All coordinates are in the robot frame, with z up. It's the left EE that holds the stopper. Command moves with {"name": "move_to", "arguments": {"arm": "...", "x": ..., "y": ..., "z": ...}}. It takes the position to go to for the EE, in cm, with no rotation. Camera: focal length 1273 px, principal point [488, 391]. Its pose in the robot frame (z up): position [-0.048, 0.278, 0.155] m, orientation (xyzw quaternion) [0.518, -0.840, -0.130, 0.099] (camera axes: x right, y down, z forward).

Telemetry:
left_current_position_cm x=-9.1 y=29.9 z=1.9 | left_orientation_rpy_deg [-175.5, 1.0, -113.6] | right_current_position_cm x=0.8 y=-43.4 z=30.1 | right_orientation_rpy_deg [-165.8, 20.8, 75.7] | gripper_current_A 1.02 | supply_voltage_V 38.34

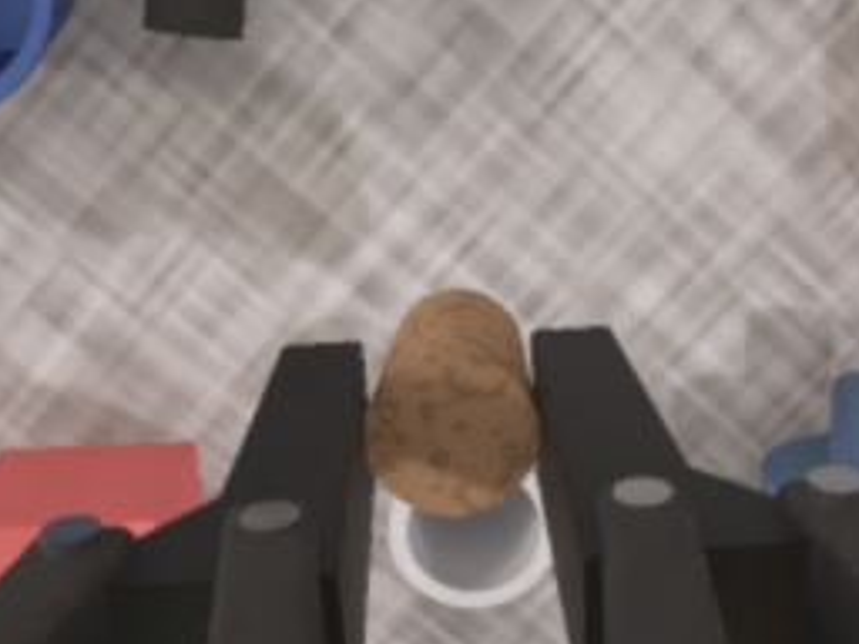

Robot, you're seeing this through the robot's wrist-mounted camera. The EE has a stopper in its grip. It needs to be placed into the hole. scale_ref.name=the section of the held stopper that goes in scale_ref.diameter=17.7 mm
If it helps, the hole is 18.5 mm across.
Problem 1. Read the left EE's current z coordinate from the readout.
1.9
